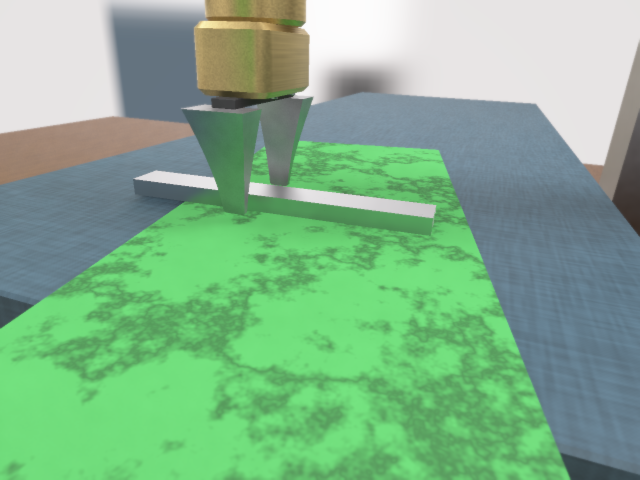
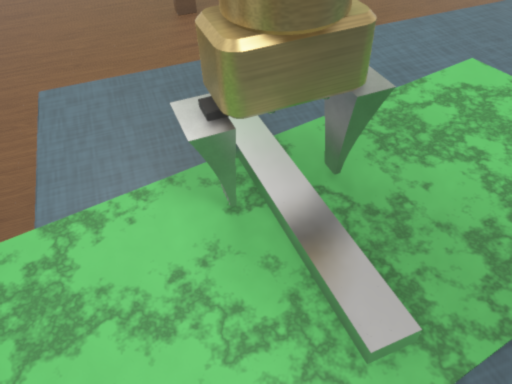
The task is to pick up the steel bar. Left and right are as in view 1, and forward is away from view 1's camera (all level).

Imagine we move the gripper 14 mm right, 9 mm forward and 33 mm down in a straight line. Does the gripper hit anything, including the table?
Yes.
